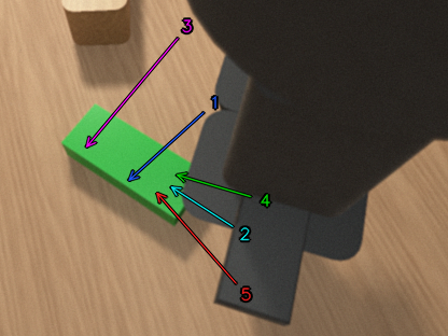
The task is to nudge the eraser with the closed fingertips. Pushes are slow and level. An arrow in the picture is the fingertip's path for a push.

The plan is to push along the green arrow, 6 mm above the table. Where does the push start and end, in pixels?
From (250, 196) to (177, 175)

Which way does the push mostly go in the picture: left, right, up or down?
left

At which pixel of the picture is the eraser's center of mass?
(133, 163)

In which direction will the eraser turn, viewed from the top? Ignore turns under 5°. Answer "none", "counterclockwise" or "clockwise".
none
